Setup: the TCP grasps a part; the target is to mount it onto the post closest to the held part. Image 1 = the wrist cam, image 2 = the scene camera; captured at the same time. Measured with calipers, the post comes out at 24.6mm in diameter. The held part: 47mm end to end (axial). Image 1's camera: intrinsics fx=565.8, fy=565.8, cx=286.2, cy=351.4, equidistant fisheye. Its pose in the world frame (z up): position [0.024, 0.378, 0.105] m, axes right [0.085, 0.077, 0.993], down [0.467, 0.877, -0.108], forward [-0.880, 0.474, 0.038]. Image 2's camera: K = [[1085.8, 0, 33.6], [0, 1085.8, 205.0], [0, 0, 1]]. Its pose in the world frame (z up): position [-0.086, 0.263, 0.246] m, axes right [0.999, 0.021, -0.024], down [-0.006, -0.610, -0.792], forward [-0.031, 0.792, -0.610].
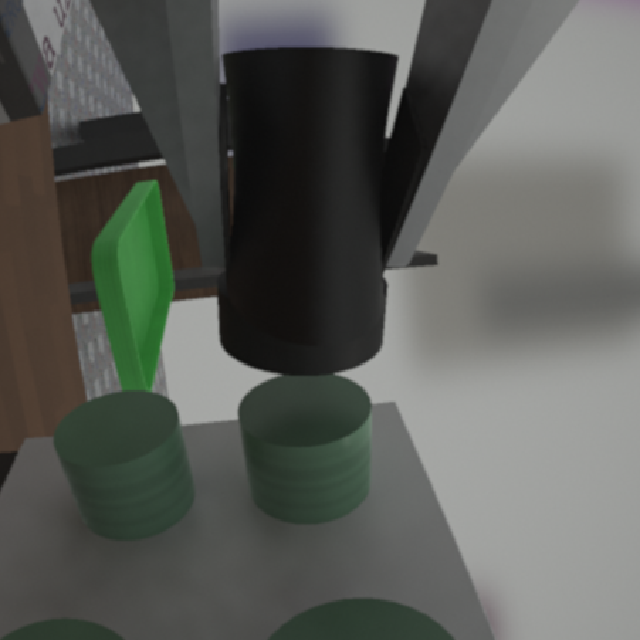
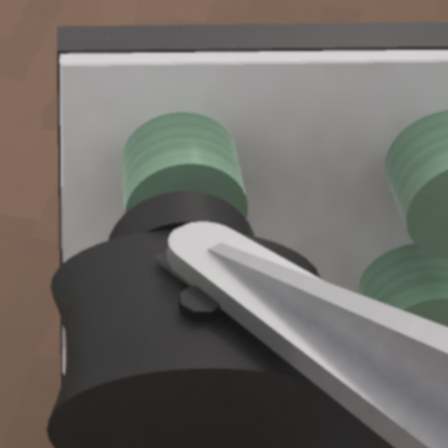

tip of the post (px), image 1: (304, 405)
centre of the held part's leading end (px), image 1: (301, 336)
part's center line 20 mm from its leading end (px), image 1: (303, 225)
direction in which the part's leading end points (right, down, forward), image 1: [-0.01, 0.89, 0.46]
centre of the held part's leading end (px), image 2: (180, 253)
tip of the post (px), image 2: (186, 213)
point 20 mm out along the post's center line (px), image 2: (195, 279)
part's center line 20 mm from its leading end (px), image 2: (190, 319)
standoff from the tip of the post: 13.1 mm
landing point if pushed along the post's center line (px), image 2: (174, 211)
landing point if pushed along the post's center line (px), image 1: (305, 398)
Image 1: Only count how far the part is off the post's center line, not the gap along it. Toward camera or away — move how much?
2.3 mm toward the camera.
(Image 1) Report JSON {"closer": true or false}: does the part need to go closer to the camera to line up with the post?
{"closer": true}
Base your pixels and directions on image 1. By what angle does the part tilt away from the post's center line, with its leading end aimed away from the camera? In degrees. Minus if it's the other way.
-1
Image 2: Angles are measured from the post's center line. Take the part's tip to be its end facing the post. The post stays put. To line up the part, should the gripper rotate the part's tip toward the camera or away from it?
Rotate the tip 5° toward the camera.
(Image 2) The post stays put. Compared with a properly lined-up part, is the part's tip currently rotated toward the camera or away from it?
The tip is rotated 5° away from the camera.
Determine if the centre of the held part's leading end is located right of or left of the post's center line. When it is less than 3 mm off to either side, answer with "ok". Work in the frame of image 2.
ok
